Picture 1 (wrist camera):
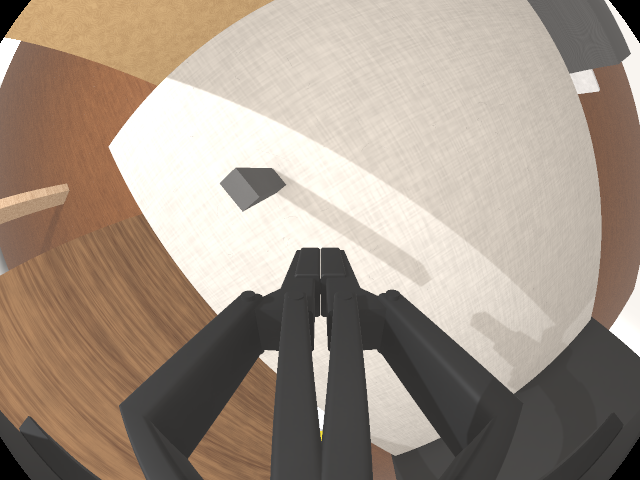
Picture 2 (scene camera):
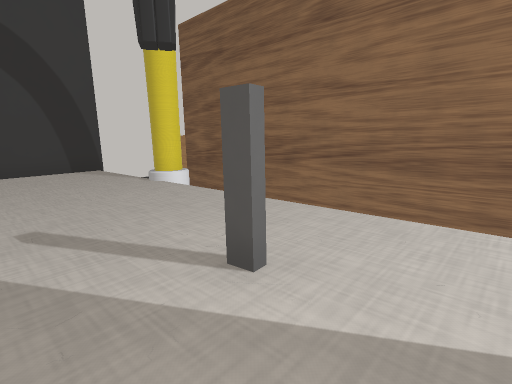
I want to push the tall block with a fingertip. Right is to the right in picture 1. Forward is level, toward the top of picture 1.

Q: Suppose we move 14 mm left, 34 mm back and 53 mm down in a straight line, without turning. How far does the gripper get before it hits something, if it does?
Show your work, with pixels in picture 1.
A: Path of the gripper's tip: (320, 265) to (302, 278)
Height above the table: 154 mm to 101 mm
Nothing is in the way.
Answer: All the way
